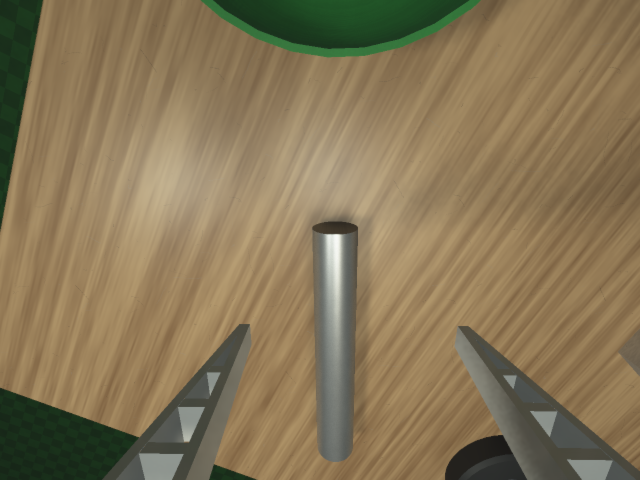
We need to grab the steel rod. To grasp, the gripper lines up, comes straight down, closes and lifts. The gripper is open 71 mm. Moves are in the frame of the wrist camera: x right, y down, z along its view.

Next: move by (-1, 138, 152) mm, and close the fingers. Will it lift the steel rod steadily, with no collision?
No.

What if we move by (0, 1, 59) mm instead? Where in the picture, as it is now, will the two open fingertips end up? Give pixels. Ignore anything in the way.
(274, 303) and (409, 305)

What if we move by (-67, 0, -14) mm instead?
(21, 347) and (253, 349)
